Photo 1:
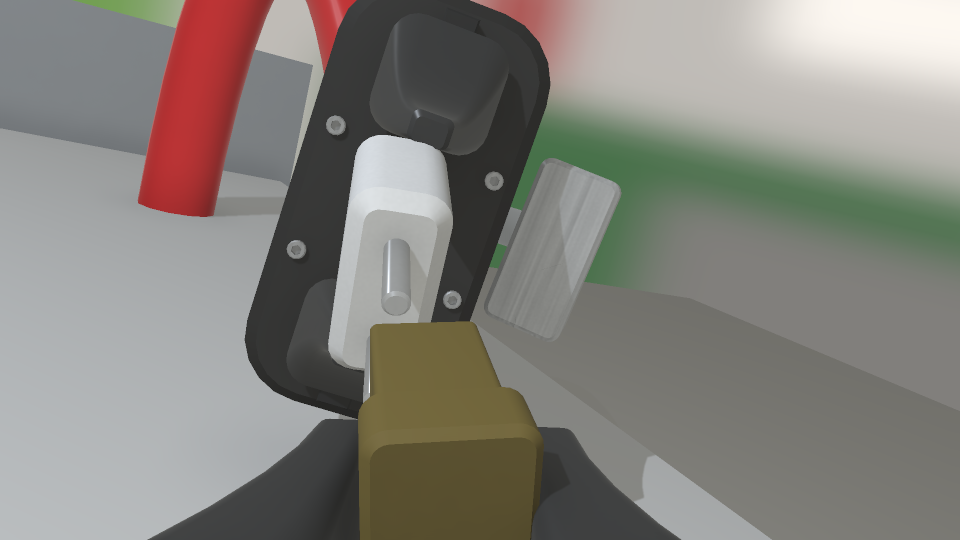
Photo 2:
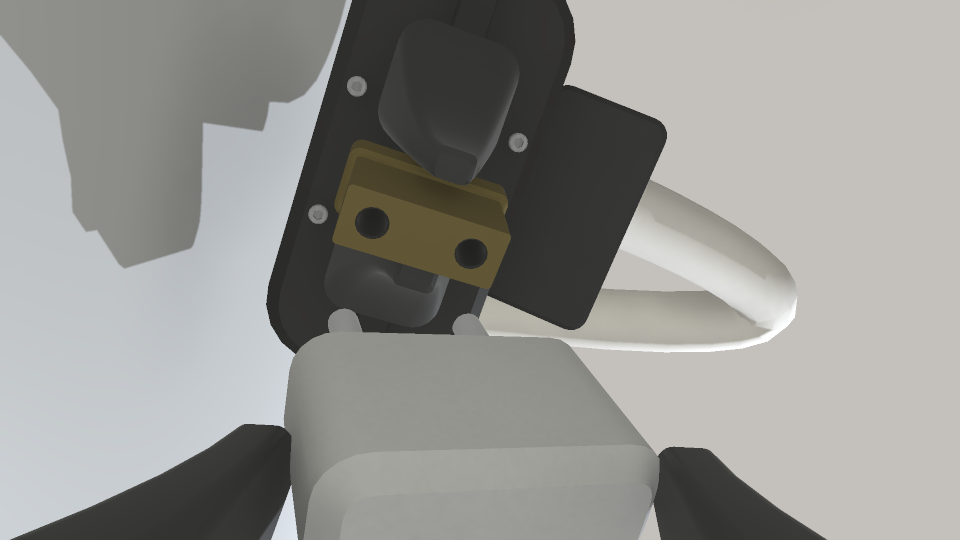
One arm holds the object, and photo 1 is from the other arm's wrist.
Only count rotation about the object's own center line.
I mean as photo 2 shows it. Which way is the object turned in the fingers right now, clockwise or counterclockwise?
Clockwise
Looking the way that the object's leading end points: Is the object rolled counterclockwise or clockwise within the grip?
Clockwise
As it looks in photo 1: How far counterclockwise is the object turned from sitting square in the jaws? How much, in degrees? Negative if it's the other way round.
10
